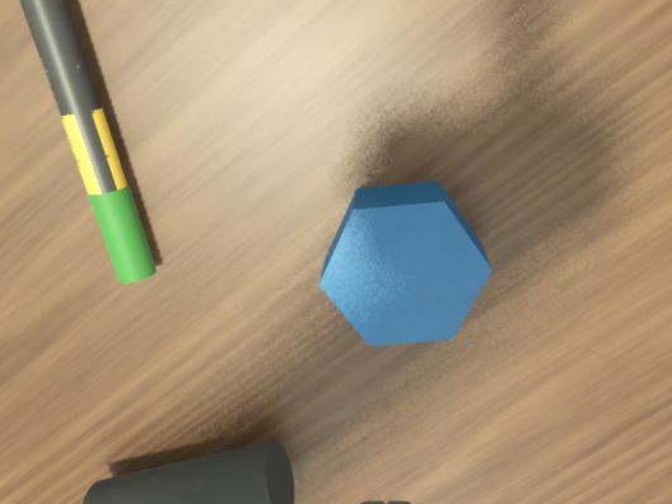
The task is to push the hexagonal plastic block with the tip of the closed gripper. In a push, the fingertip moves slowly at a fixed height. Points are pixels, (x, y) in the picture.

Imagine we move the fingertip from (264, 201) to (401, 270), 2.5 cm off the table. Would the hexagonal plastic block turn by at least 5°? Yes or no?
No
